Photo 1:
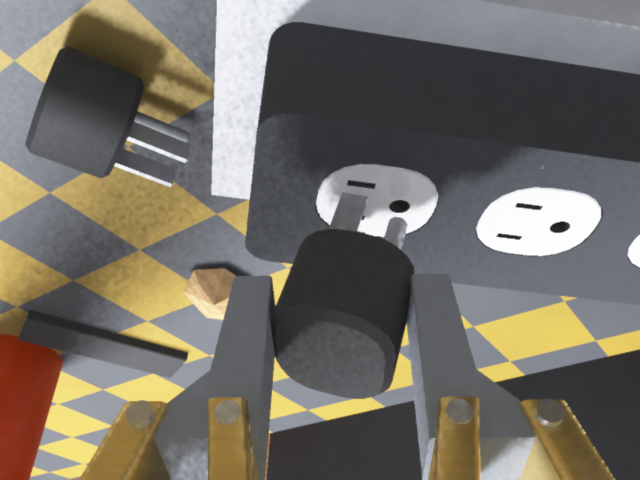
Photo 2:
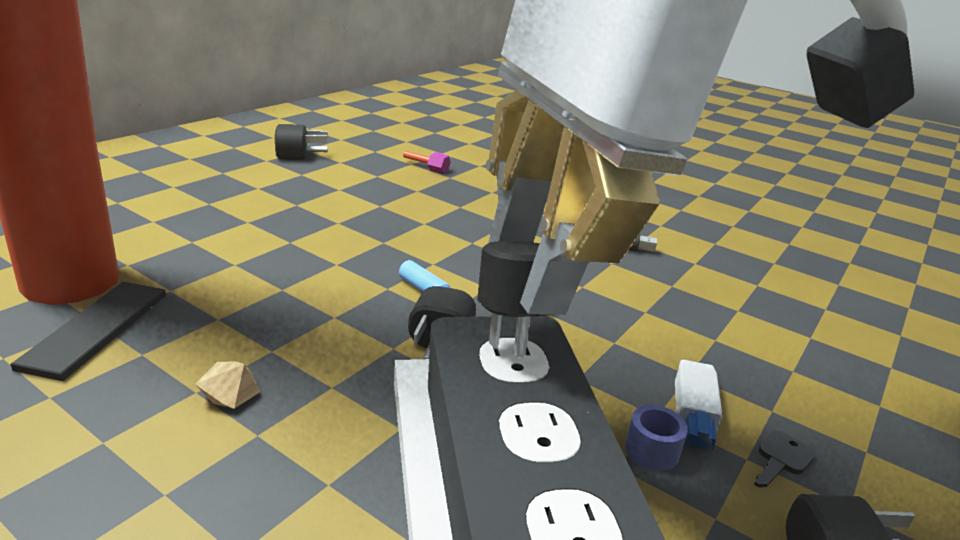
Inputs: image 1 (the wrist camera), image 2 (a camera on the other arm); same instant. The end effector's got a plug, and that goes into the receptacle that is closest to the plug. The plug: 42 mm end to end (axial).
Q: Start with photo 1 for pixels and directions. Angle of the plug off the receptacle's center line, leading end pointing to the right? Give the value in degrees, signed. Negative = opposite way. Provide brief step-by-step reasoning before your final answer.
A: Leading end at [375, 217]
30 mm back along its center line: [344, 314]
If it were straight, that would be at [376, 325]
The difference has a component of 31.6 px to the left
At about 4.59 px/mm, that's 31.6 / 4.59 = 6.9 mm
Its back end leans asin(6.9 / 30) = 13° that way, so its leading end points to the right
Final answer: 13
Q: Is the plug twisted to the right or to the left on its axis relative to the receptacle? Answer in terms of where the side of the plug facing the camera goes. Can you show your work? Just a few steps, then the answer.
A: Across its leading end, its midline runs from [342, 211] to [407, 224]
Matched to the receptacle, that would run from [343, 207] to [406, 228]
So it's rolled about 11° to the left
Final answer: left
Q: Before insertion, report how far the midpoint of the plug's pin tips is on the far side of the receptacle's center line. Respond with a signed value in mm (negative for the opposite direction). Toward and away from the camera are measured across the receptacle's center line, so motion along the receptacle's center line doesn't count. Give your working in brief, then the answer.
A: Photo 1: leading end at [375, 217], receptacle at [376, 203]
Photo 2: leading end at [513, 350], receptacle at [514, 358]
Let g be the gap along the axis, d the offset away from photo 1's camera, and s the offset to the right in photo 1
s ≈ -0.4 mm
In photo 1 it looks 3.4 mm out along the axis: 0.77 g + 0.63 d = 3.4
In photo 2 it looks 3.0 mm out along the axis: 0.81 g - 0.29 d - 0.5 s = 3.0
Solving: g = 3.7 mm, d = 0.8 mm
Final answer: 0.8
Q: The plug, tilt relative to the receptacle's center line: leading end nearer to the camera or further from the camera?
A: further
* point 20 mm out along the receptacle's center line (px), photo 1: [377, 270]
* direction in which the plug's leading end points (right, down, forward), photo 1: [0.28, -0.72, 0.63]
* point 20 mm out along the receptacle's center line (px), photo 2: [519, 316]
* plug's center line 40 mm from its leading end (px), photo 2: [523, 253]
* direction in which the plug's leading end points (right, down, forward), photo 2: [-0.09, 0.97, 0.24]
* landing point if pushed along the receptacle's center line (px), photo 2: [512, 358]
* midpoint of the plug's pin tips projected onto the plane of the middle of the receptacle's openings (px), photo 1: [374, 205]
